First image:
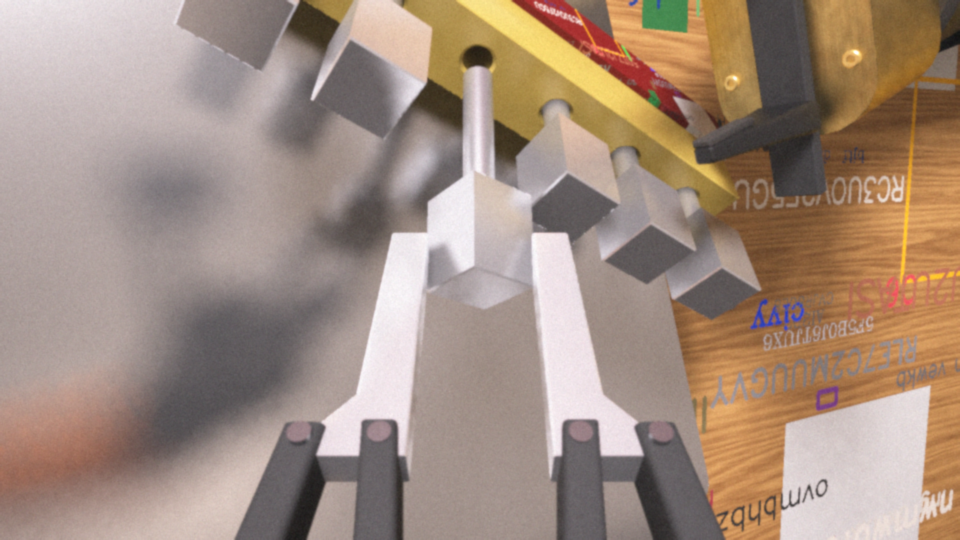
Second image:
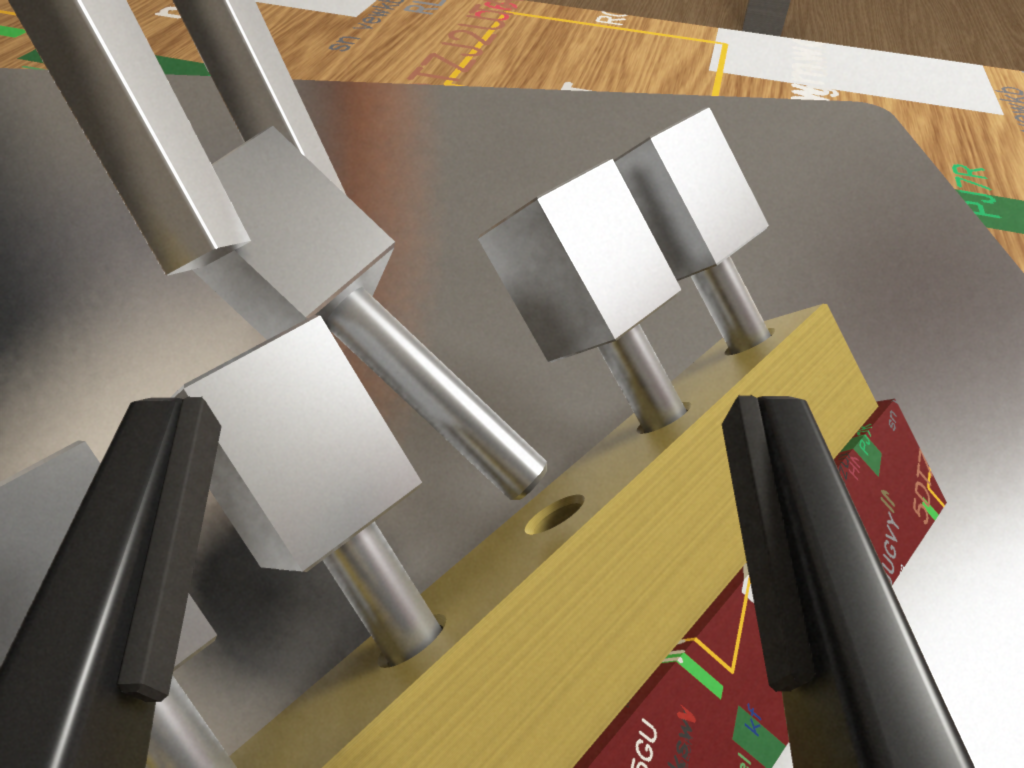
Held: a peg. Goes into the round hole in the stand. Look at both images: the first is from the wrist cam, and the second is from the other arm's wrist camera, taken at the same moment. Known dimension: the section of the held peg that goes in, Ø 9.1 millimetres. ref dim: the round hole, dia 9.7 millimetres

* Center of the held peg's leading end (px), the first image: (477, 74)
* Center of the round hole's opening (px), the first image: (477, 61)
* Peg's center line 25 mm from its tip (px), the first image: (478, 140)
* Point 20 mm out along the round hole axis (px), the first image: (477, 96)
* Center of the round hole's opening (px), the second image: (554, 514)
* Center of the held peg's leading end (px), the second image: (532, 484)
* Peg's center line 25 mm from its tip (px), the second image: (427, 385)
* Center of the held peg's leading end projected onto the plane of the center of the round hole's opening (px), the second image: (551, 515)
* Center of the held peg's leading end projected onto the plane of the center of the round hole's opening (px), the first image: (477, 63)

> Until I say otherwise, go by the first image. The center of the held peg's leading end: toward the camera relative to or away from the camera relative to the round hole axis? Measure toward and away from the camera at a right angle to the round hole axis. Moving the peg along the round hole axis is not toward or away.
Away

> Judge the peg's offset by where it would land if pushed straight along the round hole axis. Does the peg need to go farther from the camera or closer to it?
Closer to the camera, by 0.7 mm.

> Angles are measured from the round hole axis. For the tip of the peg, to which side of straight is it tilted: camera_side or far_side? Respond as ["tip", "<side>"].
["tip", "camera_side"]

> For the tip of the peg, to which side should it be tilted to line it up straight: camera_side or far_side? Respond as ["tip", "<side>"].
["tip", "far_side"]

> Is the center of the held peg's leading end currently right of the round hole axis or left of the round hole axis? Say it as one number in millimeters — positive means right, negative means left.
0.0

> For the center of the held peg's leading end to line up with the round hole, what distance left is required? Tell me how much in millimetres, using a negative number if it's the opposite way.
0.0

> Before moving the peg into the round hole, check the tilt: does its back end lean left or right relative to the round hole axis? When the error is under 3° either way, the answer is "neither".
neither
